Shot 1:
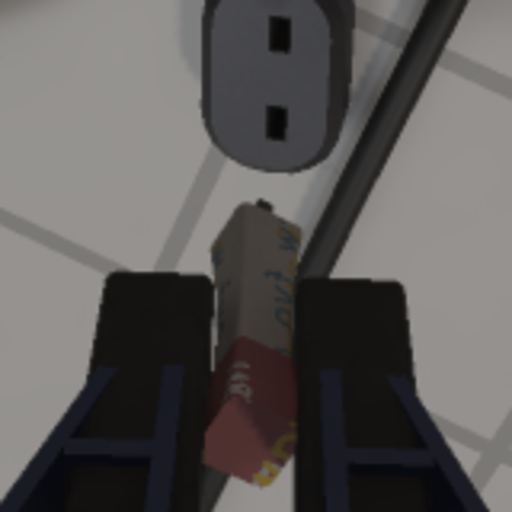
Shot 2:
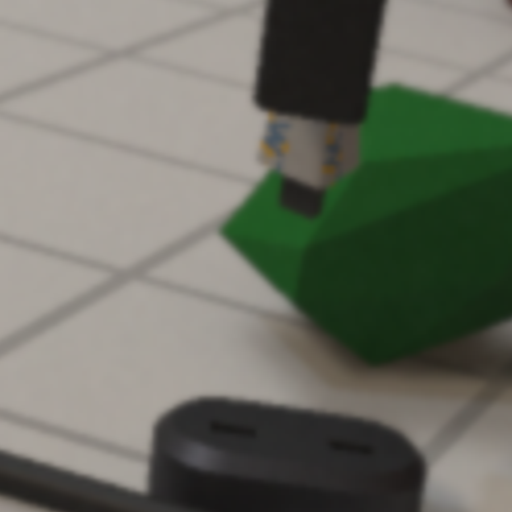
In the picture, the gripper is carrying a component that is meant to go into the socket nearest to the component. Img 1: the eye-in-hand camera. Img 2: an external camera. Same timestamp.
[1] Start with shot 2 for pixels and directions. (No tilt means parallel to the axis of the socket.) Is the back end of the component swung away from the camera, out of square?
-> No
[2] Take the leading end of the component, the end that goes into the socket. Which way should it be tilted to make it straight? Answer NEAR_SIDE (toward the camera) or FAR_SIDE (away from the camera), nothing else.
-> NEAR_SIDE
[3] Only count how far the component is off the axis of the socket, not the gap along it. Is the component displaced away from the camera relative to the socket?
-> No
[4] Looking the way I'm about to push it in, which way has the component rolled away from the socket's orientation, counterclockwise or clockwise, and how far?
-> Clockwise, 27.4°.
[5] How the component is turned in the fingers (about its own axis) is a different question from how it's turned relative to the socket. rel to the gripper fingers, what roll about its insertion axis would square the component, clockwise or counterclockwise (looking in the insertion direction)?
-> counterclockwise
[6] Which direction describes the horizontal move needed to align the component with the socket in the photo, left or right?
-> Left
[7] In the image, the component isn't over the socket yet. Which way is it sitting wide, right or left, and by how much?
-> Right, 3.1 mm
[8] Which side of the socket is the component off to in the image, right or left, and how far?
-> Right, 3.1 mm
